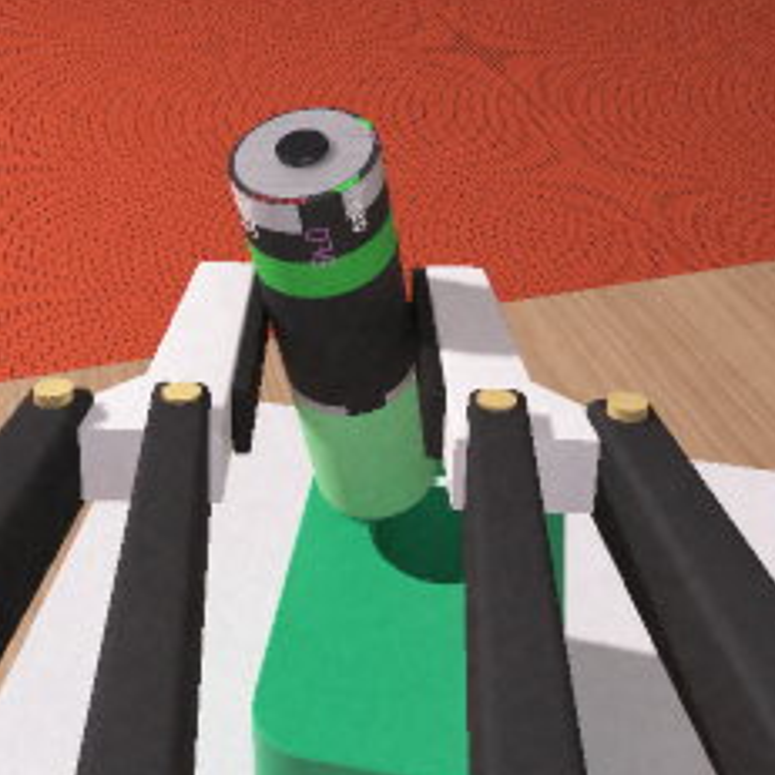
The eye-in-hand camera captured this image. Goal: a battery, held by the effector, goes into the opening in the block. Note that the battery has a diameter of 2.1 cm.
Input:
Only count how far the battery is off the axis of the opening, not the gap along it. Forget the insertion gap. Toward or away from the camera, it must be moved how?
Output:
Toward the camera
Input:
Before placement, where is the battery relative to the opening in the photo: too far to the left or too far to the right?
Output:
It's too far to the left.
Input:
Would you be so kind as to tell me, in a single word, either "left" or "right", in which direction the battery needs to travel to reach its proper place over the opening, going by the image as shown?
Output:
right
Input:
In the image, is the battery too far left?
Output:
Yes
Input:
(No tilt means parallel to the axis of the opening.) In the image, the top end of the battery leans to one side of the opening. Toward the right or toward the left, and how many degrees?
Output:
Toward the left, 9°
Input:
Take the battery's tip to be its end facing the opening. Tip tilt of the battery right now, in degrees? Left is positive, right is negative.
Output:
-9°
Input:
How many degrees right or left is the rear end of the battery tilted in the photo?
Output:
9° left.
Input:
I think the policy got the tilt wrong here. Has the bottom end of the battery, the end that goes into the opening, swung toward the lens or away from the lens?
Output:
away
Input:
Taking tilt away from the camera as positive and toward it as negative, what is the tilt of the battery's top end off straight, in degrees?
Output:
-11°
